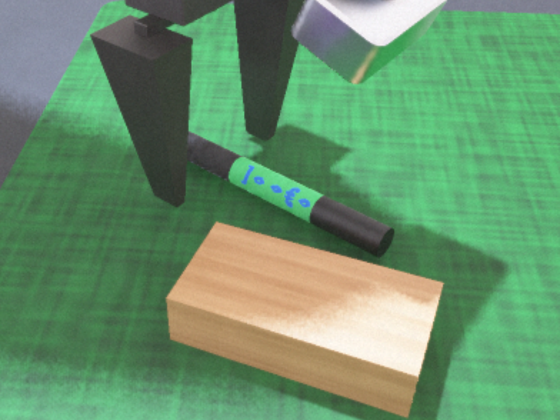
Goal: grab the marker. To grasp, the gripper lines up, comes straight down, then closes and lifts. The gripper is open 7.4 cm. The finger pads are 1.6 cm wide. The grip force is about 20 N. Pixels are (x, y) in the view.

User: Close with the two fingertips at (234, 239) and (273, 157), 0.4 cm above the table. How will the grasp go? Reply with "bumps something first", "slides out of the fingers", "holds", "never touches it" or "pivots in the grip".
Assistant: holds
